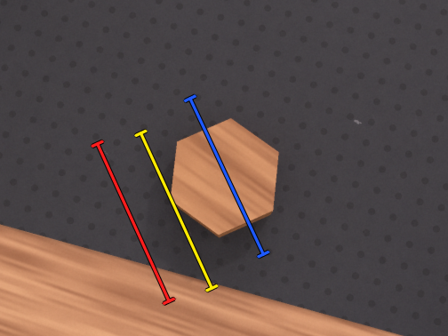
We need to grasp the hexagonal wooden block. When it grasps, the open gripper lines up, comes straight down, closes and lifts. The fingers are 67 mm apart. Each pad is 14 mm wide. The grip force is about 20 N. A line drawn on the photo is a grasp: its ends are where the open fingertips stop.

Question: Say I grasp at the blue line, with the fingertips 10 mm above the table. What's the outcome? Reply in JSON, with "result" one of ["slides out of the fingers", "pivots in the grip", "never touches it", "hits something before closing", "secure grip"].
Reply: {"result": "secure grip"}
